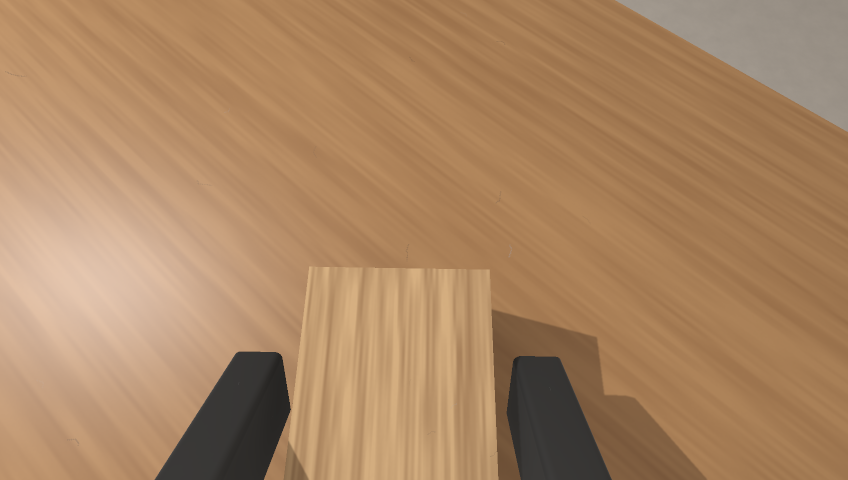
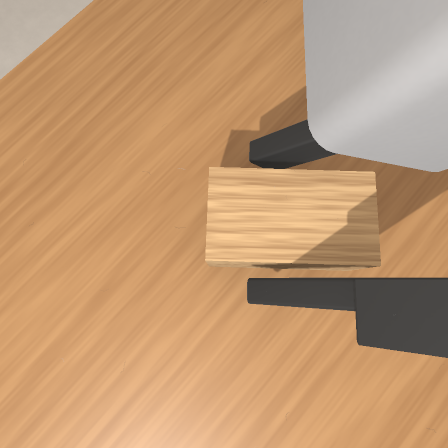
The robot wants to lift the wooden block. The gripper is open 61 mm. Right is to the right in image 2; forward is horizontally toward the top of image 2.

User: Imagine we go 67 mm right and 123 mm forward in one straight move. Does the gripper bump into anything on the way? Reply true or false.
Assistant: true
